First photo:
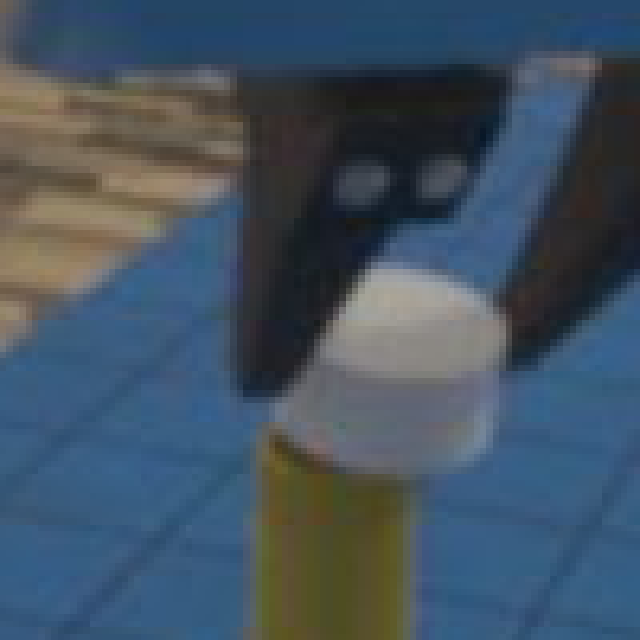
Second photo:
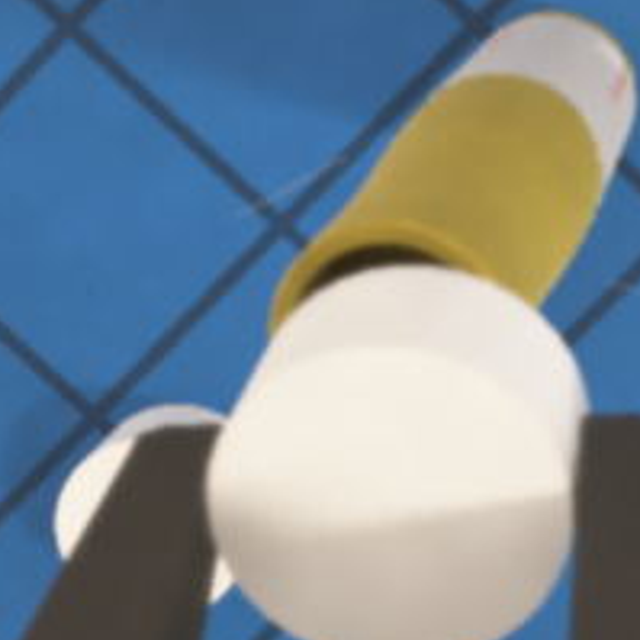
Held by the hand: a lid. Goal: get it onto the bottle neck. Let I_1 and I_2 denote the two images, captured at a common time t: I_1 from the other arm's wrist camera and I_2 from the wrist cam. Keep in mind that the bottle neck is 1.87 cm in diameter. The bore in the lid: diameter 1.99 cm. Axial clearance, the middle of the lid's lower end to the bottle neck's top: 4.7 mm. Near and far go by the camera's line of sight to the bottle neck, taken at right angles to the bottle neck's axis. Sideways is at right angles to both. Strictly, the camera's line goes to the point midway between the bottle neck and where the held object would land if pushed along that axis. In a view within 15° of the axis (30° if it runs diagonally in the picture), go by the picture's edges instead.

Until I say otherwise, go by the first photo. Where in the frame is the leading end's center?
(382, 417)
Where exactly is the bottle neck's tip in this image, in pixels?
(337, 444)
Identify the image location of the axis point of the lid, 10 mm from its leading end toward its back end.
(393, 341)
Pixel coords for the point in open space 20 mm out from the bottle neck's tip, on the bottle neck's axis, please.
(344, 281)
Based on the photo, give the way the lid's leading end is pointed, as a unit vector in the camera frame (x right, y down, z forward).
[-0.14, 0.89, 0.43]
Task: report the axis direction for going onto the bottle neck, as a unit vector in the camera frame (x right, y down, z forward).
[-0.05, 0.95, 0.31]
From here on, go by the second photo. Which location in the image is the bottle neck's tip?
(388, 339)
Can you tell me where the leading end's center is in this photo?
(422, 416)
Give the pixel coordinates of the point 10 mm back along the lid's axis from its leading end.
(397, 490)
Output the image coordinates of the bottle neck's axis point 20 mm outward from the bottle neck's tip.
(322, 437)
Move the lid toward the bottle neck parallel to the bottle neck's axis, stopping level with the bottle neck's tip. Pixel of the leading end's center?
(434, 394)
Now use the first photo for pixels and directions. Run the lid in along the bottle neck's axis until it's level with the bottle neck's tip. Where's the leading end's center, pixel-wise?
(380, 454)
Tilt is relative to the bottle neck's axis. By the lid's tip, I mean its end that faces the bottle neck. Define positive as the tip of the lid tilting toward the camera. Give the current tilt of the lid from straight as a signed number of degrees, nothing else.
-8
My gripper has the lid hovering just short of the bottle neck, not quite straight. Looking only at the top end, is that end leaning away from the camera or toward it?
Toward the camera.
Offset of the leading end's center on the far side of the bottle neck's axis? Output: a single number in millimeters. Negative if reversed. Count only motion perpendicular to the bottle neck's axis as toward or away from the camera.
-2
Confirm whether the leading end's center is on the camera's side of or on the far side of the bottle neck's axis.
Camera's side
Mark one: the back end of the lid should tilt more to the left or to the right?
left
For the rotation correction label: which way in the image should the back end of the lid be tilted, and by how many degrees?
Left, 5°
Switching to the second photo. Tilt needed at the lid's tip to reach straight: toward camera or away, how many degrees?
Away, 7°
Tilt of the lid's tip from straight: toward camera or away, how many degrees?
Toward, 7°
